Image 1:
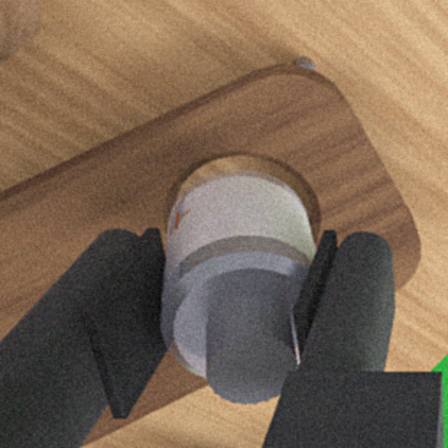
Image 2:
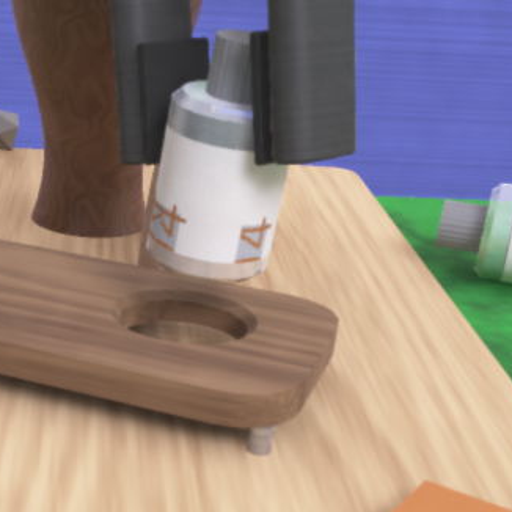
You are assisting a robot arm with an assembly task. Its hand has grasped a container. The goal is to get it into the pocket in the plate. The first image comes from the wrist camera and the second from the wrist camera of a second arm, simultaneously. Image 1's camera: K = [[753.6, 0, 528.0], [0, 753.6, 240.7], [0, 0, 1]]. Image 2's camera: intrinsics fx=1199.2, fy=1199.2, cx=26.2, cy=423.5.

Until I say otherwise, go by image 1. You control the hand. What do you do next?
Tilt the container's back end 4.6° to the left, pivoting on its leading end. Move the container 1 mm to the right and 5 mm further from the camera. Then guide it straight in.
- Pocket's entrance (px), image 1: (244, 219)
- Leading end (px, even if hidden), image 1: (240, 224)
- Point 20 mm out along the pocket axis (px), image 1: (240, 265)
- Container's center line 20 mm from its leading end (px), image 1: (244, 273)
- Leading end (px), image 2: (204, 262)
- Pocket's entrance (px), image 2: (183, 315)
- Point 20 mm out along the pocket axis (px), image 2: (193, 230)
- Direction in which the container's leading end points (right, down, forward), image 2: [-0.11, 0.86, 0.50]
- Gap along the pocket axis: 12 mm
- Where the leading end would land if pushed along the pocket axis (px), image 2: (198, 311)
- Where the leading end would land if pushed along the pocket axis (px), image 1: (242, 200)
